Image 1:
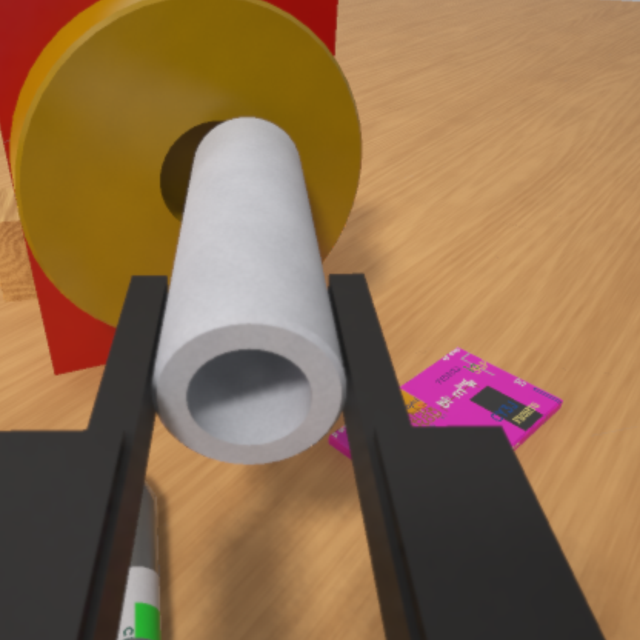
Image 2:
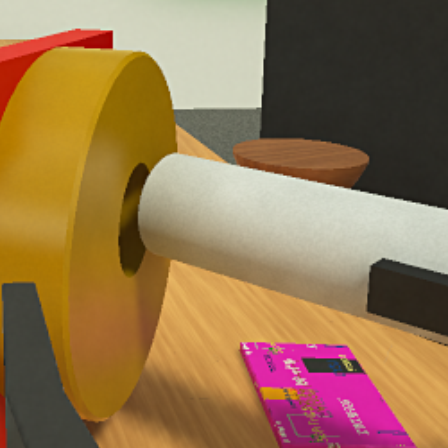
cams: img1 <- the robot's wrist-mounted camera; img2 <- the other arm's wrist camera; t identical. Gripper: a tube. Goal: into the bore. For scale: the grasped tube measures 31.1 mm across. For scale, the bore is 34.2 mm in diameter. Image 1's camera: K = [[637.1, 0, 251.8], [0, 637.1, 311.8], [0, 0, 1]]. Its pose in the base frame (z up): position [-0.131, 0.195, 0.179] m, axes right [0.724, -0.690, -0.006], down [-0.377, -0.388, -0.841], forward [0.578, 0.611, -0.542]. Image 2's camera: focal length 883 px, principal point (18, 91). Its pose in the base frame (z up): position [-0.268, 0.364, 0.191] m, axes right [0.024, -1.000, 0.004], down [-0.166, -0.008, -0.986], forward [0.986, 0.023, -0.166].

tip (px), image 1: (247, 171)
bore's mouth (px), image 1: (215, 178)
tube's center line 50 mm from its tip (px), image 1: (247, 252)
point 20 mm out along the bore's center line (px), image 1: (238, 202)
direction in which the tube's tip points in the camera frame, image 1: [-0.01, -0.55, 0.84]
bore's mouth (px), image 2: (136, 219)
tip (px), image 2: (169, 204)
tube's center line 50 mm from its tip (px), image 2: (328, 245)
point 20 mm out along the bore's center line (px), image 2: (203, 228)
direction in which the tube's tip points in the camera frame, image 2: [-0.71, -0.13, 0.69]
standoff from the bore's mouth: 8 mm
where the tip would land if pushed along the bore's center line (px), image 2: (143, 200)
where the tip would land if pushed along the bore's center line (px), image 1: (237, 162)

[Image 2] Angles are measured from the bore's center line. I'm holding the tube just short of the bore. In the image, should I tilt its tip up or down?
Down

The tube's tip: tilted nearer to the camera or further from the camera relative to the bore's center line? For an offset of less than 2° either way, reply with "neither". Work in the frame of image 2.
further

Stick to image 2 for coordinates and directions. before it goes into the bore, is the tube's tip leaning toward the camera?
no

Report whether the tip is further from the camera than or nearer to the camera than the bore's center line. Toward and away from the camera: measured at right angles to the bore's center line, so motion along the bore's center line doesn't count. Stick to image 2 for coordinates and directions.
further

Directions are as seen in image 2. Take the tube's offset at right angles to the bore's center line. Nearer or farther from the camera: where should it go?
nearer
